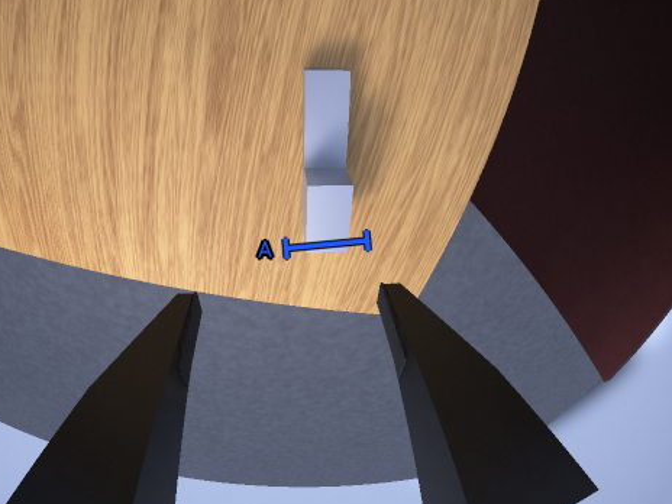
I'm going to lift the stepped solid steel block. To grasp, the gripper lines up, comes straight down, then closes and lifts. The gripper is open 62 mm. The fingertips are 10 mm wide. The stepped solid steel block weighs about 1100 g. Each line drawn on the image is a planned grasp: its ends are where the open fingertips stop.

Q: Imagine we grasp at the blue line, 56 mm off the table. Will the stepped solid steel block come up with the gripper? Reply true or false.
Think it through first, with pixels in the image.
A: Open fingertips: (286, 248) and (367, 240)
Way in: clear.
Between the pads: nothing. They close 8 mm short of it.
Answer: false
